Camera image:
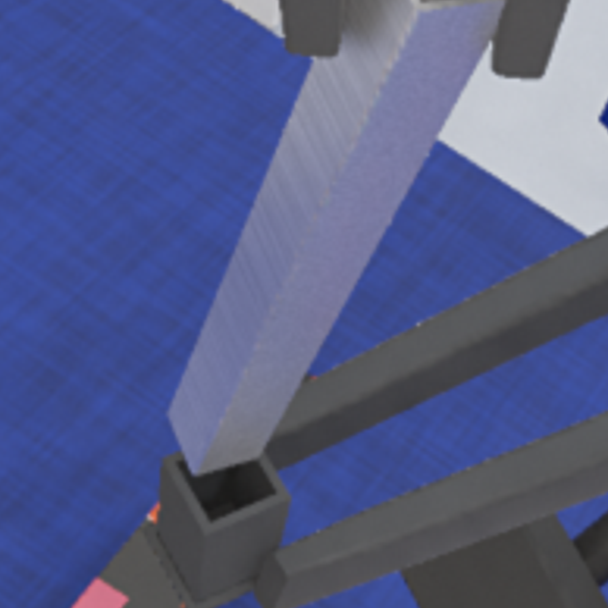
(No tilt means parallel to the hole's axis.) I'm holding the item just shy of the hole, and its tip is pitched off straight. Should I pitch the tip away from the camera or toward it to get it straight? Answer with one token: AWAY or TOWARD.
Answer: TOWARD

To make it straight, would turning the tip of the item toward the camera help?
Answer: Yes

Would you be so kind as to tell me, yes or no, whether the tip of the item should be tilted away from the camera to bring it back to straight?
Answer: No

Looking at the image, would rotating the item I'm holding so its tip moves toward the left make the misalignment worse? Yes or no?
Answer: Yes

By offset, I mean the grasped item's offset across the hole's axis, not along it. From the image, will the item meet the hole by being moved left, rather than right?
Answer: No

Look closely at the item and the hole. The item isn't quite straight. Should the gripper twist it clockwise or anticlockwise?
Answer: anticlockwise

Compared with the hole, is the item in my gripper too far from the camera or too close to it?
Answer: It's too far from the camera.
